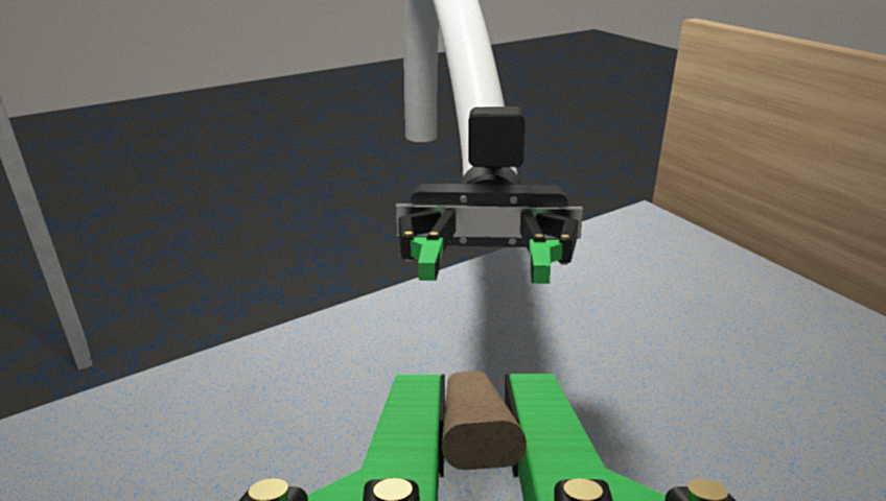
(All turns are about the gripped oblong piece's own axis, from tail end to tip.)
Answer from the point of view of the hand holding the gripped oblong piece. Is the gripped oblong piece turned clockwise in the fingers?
no
